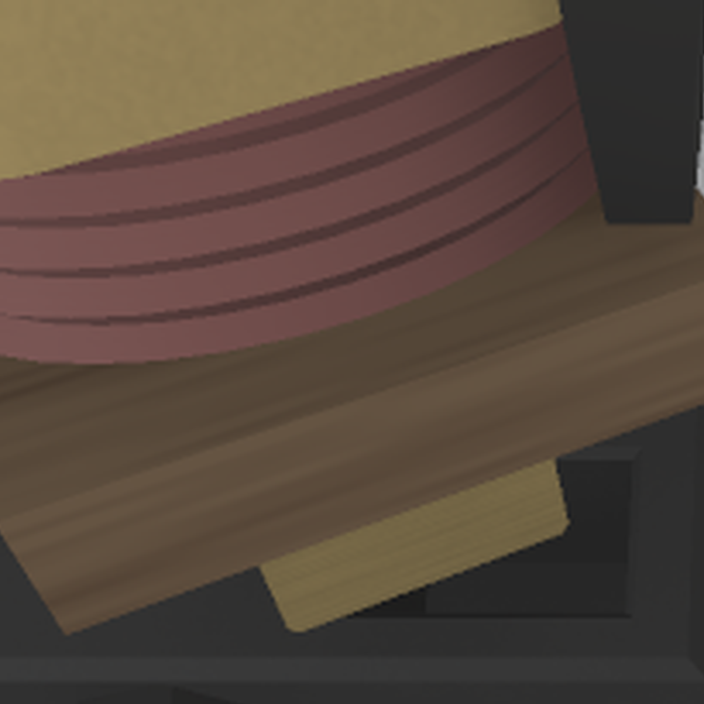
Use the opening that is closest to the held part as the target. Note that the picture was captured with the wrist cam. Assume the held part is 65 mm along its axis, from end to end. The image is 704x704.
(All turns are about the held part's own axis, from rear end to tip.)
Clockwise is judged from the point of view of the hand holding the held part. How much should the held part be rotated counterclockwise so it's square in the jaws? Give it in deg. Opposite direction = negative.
-29

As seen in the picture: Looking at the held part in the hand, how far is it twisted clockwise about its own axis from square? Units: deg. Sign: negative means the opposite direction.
-29

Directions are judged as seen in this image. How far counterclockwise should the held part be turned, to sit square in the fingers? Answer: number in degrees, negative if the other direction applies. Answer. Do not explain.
-29
